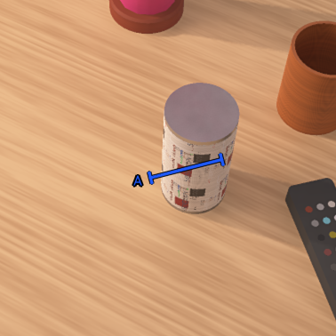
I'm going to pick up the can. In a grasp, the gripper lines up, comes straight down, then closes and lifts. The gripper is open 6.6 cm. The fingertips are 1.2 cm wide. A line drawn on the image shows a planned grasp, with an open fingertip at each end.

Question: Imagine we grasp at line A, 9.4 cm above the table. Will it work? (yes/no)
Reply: no
